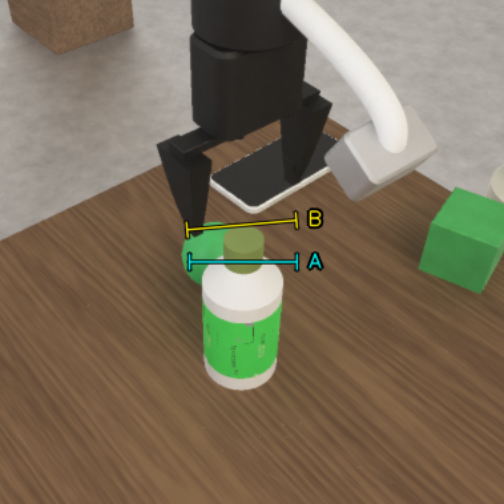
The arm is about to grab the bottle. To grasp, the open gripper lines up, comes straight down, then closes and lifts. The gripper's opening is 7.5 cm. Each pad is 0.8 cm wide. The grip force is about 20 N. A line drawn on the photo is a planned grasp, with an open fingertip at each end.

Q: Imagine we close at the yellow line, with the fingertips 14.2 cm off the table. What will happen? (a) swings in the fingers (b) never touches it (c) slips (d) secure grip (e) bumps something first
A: b
